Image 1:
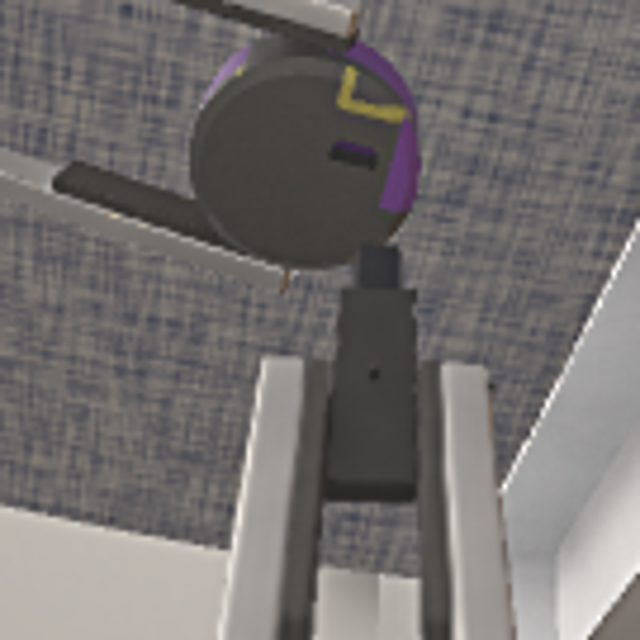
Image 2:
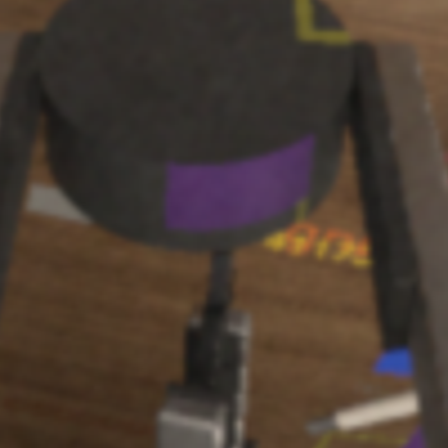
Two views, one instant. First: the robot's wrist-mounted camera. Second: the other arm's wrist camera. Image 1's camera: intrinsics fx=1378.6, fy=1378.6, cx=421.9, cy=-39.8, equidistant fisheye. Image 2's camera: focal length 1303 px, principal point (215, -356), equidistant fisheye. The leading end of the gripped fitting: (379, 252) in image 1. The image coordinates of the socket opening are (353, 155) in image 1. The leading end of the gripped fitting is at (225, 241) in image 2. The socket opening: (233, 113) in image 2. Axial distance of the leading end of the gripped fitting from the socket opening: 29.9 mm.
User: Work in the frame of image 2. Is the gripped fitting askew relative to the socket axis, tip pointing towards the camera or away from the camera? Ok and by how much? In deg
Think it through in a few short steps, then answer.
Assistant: Tip at (225, 241)
30 mm back along its center line: (211, 359)
If it were straight, that would be at (218, 359)
The difference has a component of 0.2 px away from the camera
At about 5.04 px/mm, that's 0.2 / 5.04 = 0.0 mm
Its back end leans asin(0.0 / 30) = 0° that way
So: 0 deg

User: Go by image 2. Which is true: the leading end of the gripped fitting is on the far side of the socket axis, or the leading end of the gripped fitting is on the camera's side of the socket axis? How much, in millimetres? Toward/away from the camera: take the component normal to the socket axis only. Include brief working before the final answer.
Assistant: Image 2: tip at (225, 241), socket at (233, 113)
Image 1: tip at (379, 252), socket at (353, 155)
Let g be the gap along the axis, d the offset away from image 2's camera, and s the offset to the right in image 2
s ≈ -0.1 mm
In image 2 it looks 18.4 mm out along the axis: 0.72 g - 0.7 d = 18.4
In image 1 it looks 4.3 mm across the axis (right is positive): 0.99 d + 0.13 s = 4.3
Solving: g = 29.8 mm, d = 4.4 mm
So: 4.4 mm to the far side

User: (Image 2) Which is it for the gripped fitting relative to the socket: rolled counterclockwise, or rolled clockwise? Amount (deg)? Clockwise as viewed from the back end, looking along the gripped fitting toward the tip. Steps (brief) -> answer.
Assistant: Across its tip, its midline runs from (216, 239) to (235, 243)
Matched to the socket, that would run from (215, 240) to (235, 241)
So it's rolled about 13° counterclockwise
So: 13 deg counterclockwise

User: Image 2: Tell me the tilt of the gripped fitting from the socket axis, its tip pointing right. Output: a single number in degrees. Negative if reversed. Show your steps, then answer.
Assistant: Tip at (225, 241)
30 mm back along its center line: (211, 359)
If it were straight, that would be at (218, 359)
The difference has a component of 7.7 px left
At about 6.46 px/mm, that's 7.7 / 6.46 = 1.2 mm
Its back end leans asin(1.2 / 30) = 2° that way, so its tip points right
So: +2
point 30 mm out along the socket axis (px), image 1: (346, 245)
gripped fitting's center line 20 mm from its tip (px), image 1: (376, 336)
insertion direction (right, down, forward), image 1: [-0.02, -0.26, 0.97]
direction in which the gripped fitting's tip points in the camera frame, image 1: [-0.01, -0.30, 0.96]
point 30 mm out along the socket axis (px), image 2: (225, 264)
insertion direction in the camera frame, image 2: [0.03, -0.92, -0.40]
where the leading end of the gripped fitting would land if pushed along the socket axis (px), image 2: (233, 89)
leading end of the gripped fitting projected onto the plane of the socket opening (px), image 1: (382, 161)

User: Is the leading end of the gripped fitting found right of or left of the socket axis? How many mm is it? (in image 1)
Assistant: 4.3 mm right
